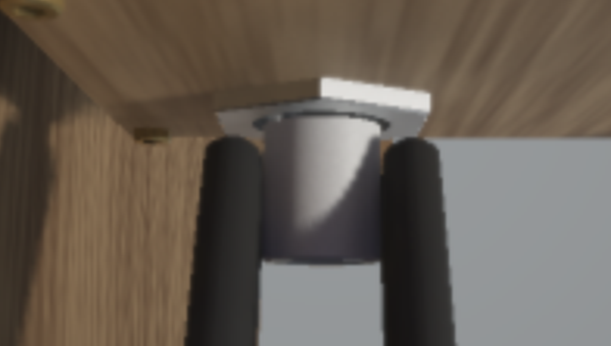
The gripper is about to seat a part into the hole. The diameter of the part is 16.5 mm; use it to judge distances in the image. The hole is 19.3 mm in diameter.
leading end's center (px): (321, 128)
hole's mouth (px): (321, 125)
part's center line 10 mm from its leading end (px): (321, 199)
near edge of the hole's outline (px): (321, 111)
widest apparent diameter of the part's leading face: 117 px
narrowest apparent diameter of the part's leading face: 23 px
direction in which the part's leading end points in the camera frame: [0.00, -0.96, 0.28]
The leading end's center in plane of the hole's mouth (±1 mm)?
yes
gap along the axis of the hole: 0.2 mm
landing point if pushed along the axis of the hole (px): (321, 127)
